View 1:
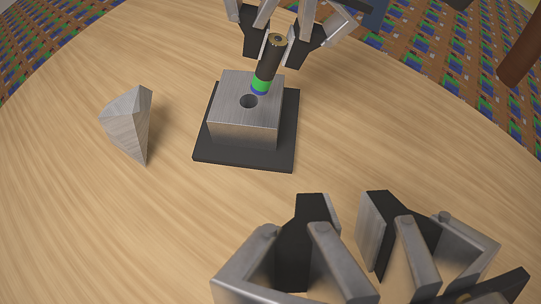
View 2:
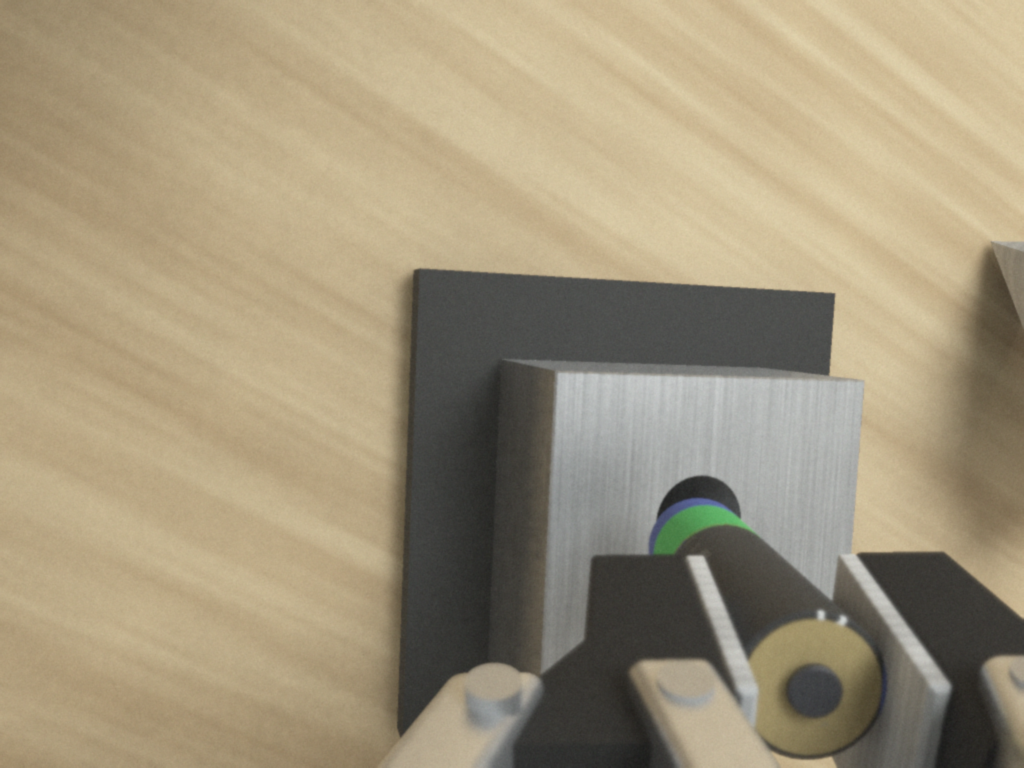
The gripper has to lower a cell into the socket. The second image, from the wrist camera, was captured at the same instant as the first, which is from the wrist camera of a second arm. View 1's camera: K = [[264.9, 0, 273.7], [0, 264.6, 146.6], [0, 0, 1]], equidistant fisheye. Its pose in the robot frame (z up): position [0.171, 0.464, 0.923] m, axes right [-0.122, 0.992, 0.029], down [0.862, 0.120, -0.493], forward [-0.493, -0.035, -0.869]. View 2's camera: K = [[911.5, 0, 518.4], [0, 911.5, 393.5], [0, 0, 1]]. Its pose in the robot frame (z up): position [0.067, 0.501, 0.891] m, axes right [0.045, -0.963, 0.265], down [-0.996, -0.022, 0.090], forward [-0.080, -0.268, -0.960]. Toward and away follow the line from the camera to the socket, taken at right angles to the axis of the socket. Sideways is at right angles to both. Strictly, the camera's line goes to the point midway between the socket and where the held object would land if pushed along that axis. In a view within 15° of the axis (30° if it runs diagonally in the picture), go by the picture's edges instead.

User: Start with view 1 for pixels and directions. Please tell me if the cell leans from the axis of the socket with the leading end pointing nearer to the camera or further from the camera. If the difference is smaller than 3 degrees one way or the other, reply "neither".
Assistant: neither

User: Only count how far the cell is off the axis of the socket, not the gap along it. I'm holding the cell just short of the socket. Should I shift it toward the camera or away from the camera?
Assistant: I should shift it away from the camera.

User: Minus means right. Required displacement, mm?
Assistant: 8.7 mm

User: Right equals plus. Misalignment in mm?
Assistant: 8.7 mm

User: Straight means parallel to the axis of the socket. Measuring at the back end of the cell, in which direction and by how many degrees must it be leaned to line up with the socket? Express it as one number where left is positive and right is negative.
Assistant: +14°

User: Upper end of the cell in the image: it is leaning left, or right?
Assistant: right
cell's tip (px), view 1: [259, 88]
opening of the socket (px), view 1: [248, 101]
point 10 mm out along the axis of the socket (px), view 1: [248, 93]
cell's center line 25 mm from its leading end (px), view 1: [267, 66]
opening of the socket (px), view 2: [699, 521]
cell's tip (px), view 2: [696, 545]
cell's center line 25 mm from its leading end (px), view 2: [741, 600]
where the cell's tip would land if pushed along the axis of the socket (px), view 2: [649, 519]
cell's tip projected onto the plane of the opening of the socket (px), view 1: [259, 102]
